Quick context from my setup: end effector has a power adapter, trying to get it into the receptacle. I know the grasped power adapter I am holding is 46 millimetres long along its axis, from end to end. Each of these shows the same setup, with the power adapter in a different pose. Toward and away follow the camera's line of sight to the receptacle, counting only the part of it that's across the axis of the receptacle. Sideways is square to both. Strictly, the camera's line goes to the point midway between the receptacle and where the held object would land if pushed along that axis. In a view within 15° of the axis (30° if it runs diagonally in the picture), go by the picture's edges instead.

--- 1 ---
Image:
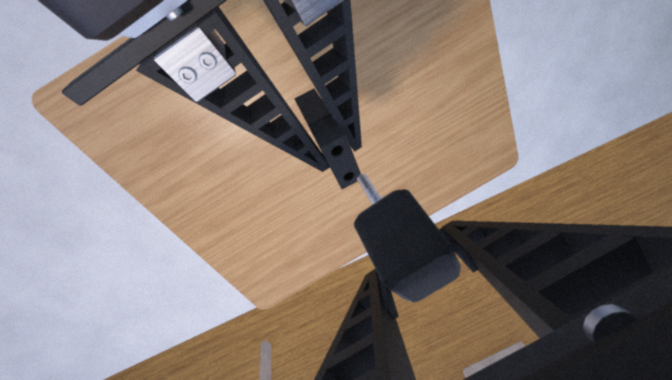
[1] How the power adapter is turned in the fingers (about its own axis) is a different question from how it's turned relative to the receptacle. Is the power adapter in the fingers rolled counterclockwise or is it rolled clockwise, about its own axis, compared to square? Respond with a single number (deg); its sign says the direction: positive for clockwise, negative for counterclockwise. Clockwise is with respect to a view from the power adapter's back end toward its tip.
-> 0
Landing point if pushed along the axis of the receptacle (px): (352, 160)

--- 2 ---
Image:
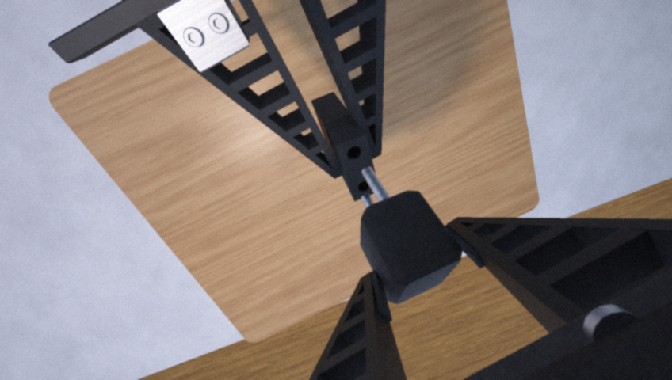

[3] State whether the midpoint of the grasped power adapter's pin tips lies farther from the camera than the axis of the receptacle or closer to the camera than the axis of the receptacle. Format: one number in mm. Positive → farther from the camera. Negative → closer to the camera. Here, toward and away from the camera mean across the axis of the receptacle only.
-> 4

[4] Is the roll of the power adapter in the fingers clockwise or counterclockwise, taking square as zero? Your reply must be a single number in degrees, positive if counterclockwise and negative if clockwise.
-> -23
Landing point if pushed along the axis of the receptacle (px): (361, 177)
